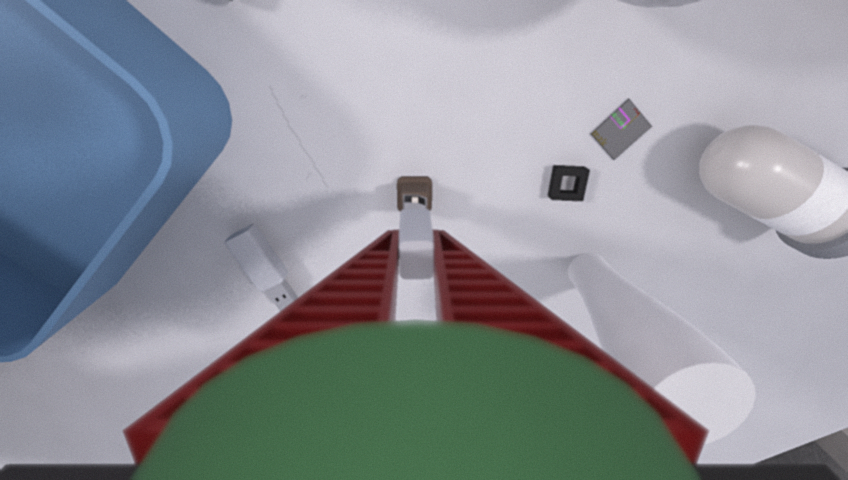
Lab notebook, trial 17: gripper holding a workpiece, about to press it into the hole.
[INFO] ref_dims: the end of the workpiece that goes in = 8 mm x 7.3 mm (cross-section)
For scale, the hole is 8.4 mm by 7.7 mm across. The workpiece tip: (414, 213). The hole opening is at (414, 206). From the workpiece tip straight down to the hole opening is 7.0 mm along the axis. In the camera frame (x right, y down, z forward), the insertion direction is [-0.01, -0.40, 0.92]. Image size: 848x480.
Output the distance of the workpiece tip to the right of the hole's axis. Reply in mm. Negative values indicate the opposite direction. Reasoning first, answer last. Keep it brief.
Tip at (414, 213), hole at (414, 206)
Gap along the axis ≈ 7.0 mm
Pushed straight in, it lands at (414, 206)
Its miss has a component of 0.3 px left
Scale that way ≈ 2.7 px/mm
Offset = 0.3 / 2.7 = 0.1 mm
So: -0.1
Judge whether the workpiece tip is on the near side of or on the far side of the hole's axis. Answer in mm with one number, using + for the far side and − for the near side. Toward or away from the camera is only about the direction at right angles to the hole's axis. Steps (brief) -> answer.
Tip at (414, 213), hole at (414, 206)
Gap along the axis ≈ 7.0 mm
Pushed straight in, it lands at (414, 206)
Its miss has a component of 0.0 px to the far side
Scale that way ≈ 2.55 px/mm
Offset = 0.0 / 2.55 = 0.0 mm
So: 0.0
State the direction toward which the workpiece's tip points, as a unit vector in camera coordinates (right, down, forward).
[-0.01, -0.40, 0.92]
